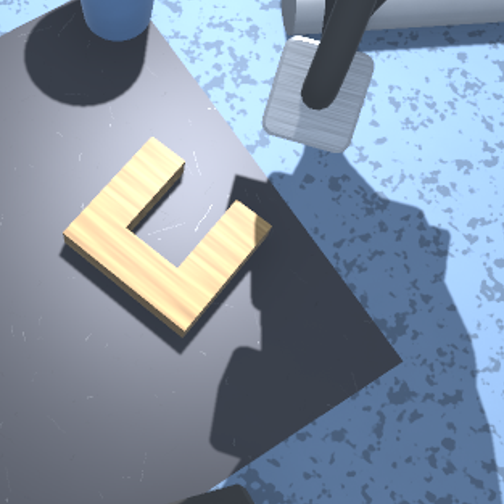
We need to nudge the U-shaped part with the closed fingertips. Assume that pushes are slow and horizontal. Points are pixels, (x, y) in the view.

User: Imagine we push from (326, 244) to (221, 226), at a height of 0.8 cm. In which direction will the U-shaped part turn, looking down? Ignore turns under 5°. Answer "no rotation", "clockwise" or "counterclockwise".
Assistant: counterclockwise
